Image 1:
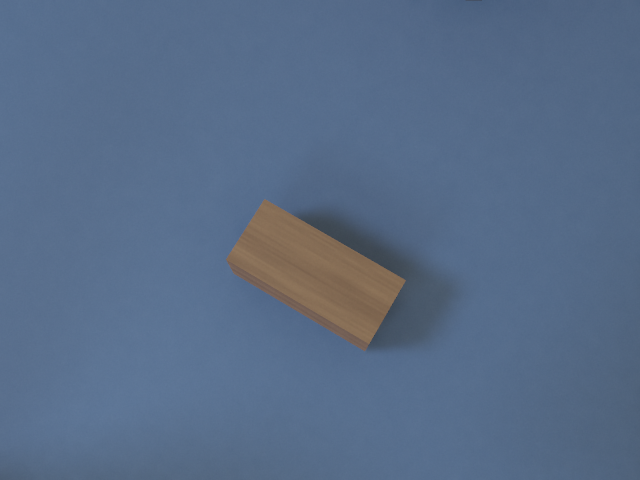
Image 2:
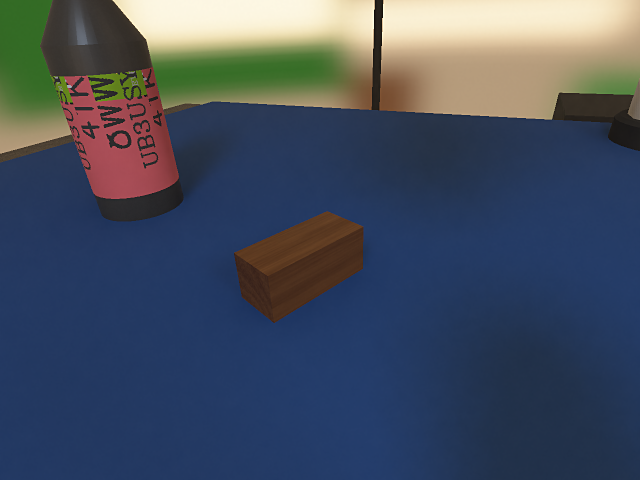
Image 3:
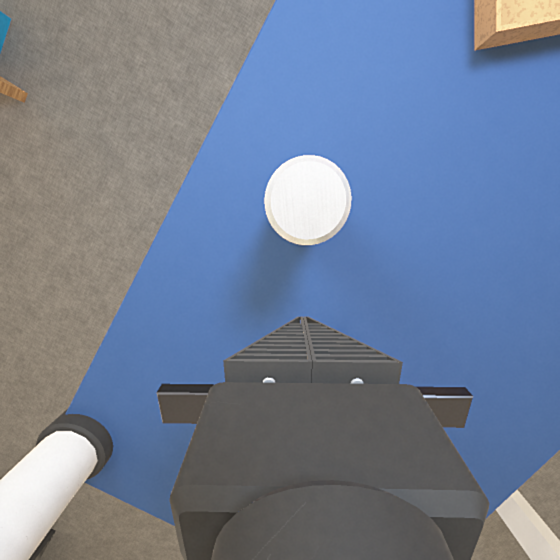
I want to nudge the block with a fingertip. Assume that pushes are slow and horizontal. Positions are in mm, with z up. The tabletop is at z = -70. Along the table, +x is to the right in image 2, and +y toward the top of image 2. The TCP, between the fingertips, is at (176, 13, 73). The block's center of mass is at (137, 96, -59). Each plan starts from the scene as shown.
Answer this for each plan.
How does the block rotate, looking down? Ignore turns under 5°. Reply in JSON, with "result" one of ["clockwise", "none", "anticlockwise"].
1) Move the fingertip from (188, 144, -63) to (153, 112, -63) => {"result": "none"}
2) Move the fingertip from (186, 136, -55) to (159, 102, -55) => {"result": "clockwise"}
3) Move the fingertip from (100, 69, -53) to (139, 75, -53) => {"result": "anticlockwise"}
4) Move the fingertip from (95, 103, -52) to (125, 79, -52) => {"result": "anticlockwise"}
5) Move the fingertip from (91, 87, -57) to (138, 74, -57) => {"result": "anticlockwise"}
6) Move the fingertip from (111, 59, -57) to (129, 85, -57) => {"result": "none"}
